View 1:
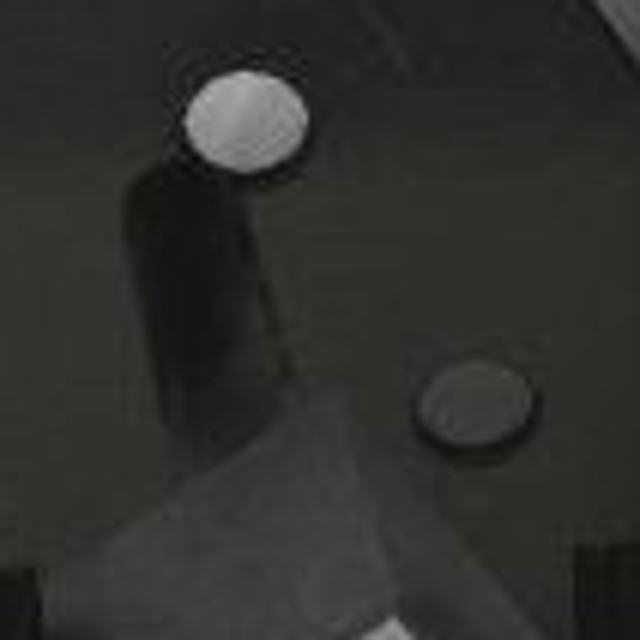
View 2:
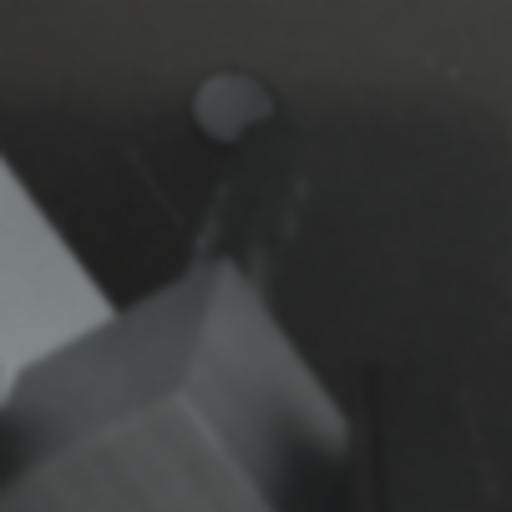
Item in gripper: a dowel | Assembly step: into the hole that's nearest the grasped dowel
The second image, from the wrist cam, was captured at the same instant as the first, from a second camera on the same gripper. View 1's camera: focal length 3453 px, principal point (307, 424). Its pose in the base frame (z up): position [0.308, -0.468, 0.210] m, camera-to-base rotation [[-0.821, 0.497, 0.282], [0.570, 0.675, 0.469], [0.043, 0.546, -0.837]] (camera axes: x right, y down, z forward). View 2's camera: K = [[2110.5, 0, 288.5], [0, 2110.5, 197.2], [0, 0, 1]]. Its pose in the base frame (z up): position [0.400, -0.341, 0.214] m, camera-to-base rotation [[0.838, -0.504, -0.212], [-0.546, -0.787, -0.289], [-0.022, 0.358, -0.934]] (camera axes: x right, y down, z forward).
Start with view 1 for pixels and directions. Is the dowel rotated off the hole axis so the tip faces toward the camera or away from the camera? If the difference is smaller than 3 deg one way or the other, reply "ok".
away
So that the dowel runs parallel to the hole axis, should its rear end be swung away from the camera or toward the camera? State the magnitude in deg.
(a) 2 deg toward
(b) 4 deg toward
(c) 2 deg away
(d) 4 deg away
d
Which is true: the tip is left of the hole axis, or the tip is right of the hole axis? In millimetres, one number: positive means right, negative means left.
-4.0
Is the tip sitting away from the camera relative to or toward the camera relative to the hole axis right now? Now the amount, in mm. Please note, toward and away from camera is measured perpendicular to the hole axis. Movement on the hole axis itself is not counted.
toward, 0.3 mm
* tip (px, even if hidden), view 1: (181, 210)
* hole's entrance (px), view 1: (247, 132)
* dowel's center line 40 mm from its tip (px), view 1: (272, 575)
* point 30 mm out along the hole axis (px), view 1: (263, 407)
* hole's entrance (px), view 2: (233, 112)
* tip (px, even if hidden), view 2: (273, 151)
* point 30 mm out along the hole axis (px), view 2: (215, 235)
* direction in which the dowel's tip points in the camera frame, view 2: [0.12, -0.42, 0.90]
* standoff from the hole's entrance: 9.5 mm
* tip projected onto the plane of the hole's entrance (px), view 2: (276, 116)
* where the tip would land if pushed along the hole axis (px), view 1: (179, 130)
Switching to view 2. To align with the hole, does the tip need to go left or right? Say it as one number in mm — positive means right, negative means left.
-4.0
